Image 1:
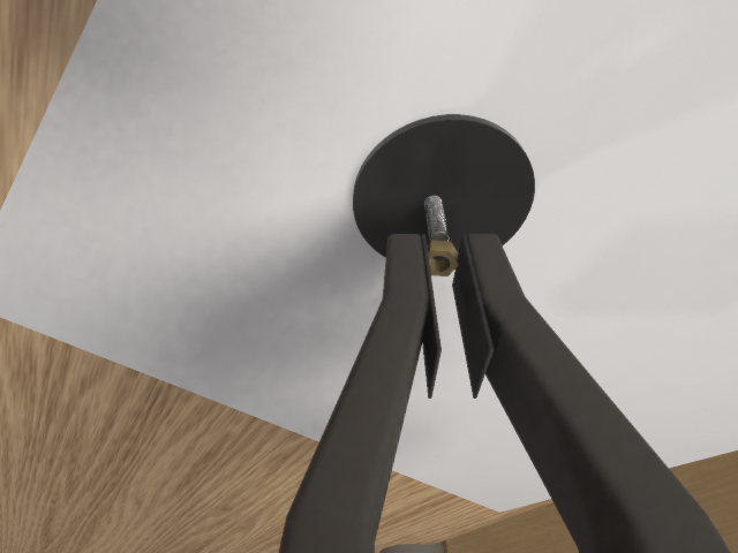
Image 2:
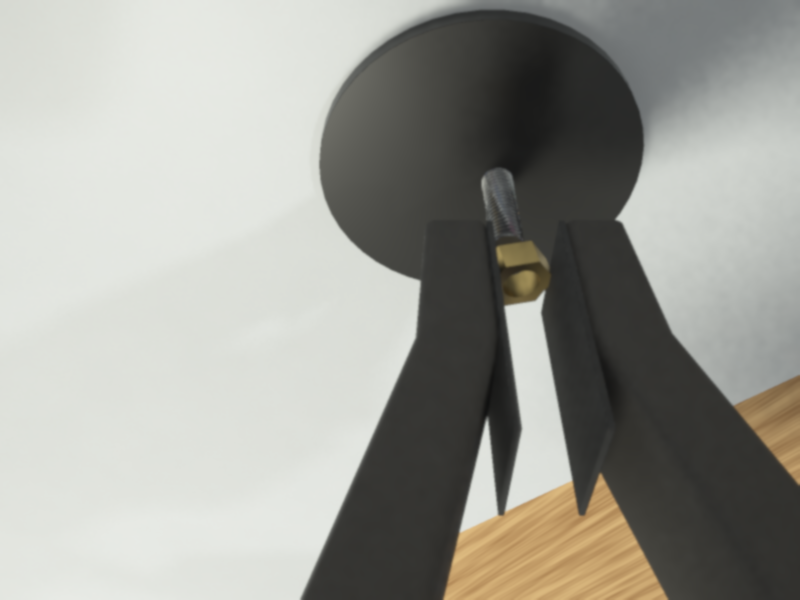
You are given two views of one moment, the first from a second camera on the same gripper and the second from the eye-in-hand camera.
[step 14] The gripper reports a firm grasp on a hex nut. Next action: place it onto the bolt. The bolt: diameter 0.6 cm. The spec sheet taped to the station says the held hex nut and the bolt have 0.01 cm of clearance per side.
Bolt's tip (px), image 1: [439, 239]
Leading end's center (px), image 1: [440, 252]
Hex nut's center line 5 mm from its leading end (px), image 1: [439, 263]
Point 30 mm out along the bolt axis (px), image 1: [452, 315]
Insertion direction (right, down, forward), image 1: [0.00, -0.71, 0.70]
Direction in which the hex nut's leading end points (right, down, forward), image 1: [0.16, -0.67, 0.72]
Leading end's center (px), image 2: [513, 262]
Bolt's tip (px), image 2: [507, 247]
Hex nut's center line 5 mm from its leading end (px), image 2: [521, 284]
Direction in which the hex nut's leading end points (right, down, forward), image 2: [-0.16, -0.73, 0.67]
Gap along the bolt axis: 4.9 mm
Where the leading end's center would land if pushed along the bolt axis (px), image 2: [509, 243]
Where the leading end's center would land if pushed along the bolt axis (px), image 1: [438, 242]

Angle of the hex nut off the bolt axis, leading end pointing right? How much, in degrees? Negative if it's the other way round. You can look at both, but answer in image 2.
-8

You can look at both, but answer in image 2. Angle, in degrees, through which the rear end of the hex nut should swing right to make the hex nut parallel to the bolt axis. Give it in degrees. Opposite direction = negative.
-8

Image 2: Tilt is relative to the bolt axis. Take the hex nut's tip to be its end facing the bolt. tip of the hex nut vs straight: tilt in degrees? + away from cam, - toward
-4°

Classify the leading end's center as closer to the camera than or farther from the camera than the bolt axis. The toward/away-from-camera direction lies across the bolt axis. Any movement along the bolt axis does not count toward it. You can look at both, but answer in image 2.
Closer

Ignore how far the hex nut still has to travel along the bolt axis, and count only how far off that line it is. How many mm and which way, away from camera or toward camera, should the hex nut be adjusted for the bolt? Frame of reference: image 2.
0.9 mm away from the camera.

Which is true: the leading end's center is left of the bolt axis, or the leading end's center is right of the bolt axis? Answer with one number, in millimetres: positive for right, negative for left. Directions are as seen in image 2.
0.5
